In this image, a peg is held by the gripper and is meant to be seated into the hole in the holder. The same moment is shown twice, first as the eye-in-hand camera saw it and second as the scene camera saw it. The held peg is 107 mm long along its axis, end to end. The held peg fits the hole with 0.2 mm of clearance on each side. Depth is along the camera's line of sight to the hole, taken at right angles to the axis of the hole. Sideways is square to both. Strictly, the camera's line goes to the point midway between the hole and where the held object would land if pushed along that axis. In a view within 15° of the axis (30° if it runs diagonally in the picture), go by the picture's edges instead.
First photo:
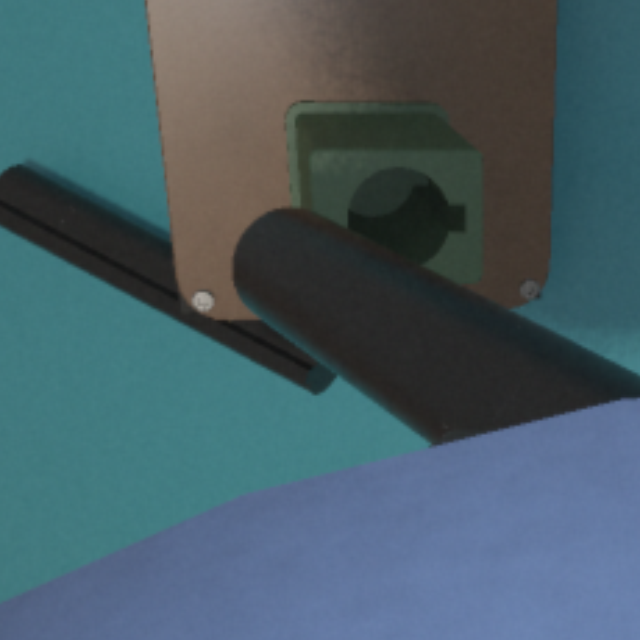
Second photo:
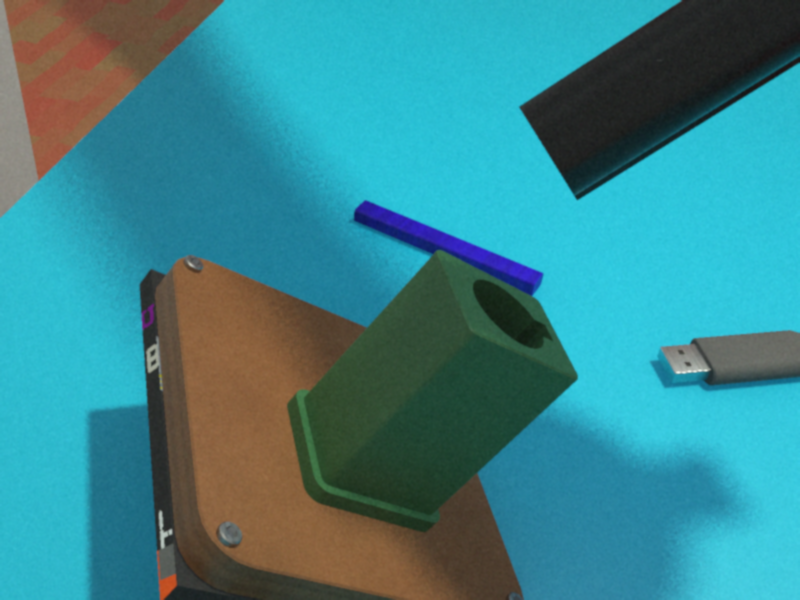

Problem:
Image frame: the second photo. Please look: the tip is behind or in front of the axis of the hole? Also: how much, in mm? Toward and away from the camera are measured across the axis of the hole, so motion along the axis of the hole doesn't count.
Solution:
In front, 14.2 mm

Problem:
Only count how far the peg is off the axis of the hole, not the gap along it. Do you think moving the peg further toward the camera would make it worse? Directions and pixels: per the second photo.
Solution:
Yes

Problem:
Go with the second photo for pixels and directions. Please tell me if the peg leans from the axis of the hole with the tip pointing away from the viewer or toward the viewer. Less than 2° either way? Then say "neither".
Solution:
Toward

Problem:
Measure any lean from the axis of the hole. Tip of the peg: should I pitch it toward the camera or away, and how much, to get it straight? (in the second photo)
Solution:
Away, 13°

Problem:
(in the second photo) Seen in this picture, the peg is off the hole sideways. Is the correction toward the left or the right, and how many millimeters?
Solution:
Toward the right, 16.4 mm

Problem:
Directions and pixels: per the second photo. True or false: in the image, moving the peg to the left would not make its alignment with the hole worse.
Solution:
False

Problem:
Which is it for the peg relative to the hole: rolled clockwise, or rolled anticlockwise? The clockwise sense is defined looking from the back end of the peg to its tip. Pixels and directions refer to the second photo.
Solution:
Anticlockwise

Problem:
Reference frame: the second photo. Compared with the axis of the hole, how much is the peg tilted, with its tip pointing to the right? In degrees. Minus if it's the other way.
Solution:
-15

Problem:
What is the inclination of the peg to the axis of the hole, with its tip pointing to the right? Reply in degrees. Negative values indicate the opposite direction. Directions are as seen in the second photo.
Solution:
-15
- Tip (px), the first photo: [290, 266]
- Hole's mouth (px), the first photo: [399, 219]
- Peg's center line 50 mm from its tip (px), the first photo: [443, 360]
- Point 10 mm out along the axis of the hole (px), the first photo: [406, 231]
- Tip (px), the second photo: [546, 151]
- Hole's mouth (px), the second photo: [508, 313]
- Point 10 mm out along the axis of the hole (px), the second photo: [540, 280]
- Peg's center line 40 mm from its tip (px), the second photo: [745, 24]
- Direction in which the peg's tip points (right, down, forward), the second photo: [-0.83, 0.52, 0.21]
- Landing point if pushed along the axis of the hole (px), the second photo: [432, 276]
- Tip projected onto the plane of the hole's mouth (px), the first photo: [282, 221]
